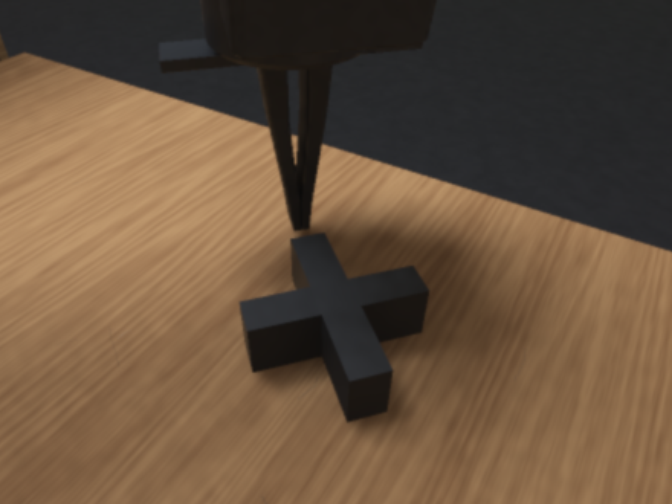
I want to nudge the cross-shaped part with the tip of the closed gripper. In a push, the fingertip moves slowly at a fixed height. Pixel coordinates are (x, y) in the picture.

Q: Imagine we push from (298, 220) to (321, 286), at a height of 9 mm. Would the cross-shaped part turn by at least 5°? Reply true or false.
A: false
